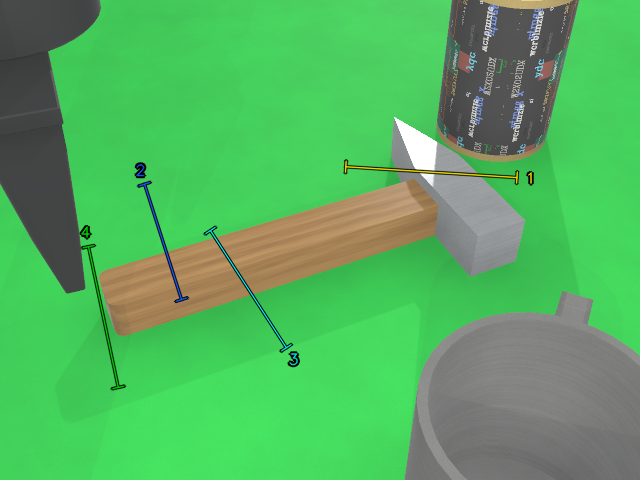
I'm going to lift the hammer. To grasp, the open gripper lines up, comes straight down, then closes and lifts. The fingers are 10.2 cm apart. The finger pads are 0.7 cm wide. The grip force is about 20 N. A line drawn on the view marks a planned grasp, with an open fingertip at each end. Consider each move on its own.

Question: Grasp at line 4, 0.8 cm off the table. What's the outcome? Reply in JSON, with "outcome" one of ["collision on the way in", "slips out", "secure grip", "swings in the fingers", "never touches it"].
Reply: {"outcome": "slips out"}

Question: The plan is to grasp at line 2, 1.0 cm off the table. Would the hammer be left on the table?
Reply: Yes.

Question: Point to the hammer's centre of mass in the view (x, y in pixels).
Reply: (435, 203)
